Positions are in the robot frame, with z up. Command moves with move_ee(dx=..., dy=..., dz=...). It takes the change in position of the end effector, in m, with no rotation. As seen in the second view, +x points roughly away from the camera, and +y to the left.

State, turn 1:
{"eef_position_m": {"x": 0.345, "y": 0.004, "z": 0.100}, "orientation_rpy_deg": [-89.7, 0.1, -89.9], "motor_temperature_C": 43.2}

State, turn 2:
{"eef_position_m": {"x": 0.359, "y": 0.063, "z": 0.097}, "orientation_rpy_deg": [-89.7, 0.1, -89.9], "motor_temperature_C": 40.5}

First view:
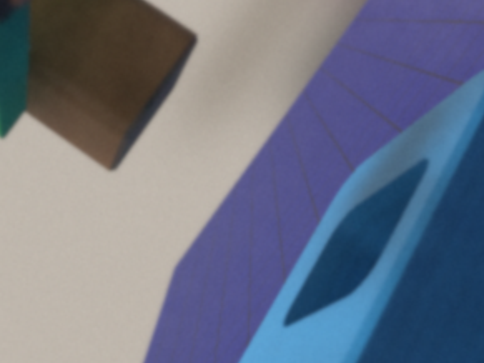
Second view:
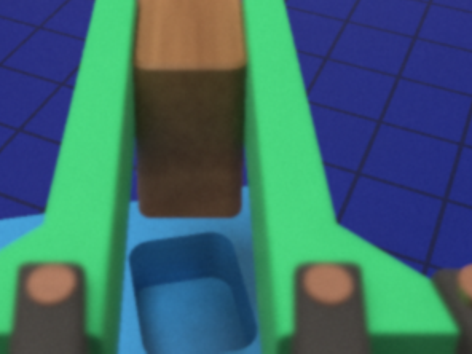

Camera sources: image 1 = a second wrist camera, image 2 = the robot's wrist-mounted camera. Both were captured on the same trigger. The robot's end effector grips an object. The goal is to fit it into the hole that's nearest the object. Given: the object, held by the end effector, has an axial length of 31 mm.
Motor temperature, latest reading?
40.5 C

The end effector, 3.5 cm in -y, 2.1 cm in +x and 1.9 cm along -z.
move_ee(dx=0.021, dy=-0.035, dz=-0.019)

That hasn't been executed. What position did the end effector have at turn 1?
{"x": 0.345, "y": 0.004, "z": 0.100}

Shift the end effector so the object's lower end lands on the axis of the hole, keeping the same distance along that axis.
move_ee(dx=0.000, dy=0.000, dz=0.000)
